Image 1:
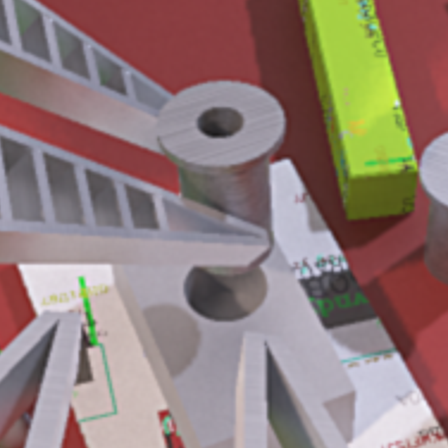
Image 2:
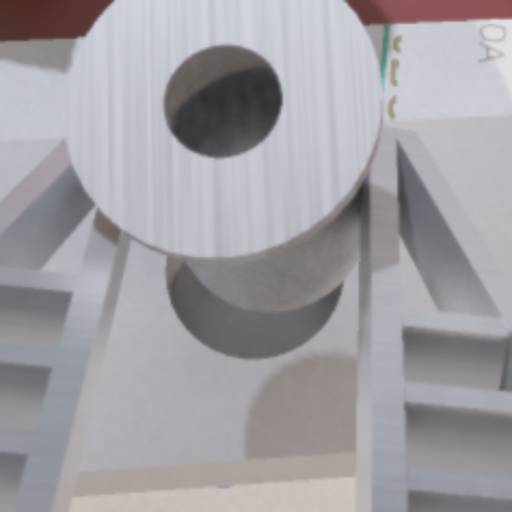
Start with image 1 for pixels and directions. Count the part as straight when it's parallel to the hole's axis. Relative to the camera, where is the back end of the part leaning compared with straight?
Away from the camera
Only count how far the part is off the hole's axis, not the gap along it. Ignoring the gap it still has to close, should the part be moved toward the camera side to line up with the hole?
No
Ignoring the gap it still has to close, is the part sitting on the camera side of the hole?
Yes
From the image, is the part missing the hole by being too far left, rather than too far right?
No
